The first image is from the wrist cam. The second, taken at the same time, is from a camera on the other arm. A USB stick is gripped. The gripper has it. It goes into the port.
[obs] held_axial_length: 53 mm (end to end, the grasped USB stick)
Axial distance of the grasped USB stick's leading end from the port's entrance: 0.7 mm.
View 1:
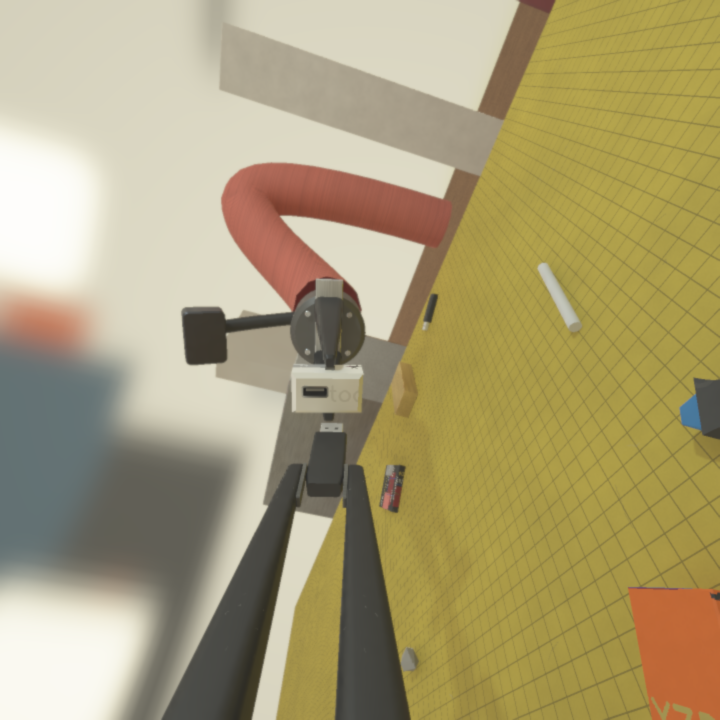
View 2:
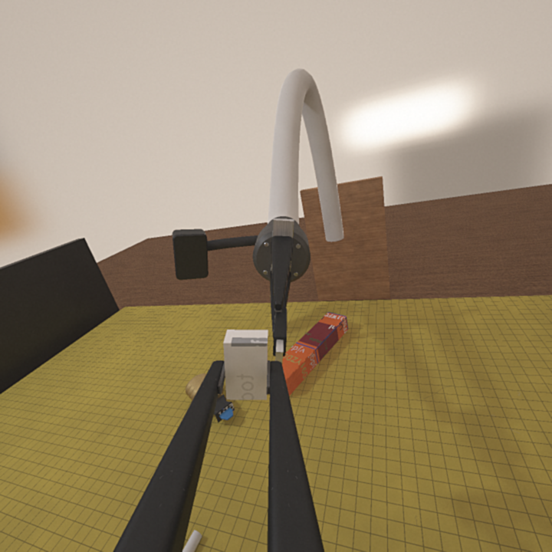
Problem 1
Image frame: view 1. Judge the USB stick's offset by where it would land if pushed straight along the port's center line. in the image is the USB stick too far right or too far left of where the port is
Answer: too far right

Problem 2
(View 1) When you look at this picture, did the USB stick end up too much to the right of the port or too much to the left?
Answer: right

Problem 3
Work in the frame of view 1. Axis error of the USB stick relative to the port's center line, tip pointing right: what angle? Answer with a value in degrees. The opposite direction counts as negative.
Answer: 4.9

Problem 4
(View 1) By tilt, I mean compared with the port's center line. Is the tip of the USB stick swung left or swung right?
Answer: It's swung right.

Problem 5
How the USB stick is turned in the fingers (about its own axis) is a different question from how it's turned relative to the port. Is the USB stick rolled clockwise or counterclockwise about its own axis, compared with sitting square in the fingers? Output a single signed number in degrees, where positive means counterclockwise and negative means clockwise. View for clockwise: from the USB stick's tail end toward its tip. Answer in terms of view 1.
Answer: 0.0

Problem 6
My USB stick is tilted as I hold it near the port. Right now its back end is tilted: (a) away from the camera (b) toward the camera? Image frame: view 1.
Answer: a

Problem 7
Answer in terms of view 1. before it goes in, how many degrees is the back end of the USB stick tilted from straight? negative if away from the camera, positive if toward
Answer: -2.7°

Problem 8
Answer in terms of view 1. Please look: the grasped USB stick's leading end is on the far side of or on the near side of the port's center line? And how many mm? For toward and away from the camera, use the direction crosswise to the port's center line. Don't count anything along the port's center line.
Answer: 20.6 mm to the far side

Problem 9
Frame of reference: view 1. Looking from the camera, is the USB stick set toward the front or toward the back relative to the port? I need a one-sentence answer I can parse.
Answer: It is set toward the back.
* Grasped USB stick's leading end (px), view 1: (332, 426)
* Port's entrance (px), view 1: (315, 391)
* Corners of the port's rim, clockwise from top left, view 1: (303, 387), (326, 387), (326, 396), (303, 396)
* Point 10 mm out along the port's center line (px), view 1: (314, 399)
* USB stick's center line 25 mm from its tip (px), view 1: (328, 452)
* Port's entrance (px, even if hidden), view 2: (245, 346)
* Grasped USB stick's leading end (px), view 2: (279, 359)
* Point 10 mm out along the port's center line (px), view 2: (246, 337)
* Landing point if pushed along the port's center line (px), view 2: (279, 360)
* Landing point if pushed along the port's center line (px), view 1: (332, 425)

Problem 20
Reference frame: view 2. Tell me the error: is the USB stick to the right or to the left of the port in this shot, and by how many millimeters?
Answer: To the right, 21.0 millimeters

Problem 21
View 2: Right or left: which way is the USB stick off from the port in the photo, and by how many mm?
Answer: Right, 21.0 mm
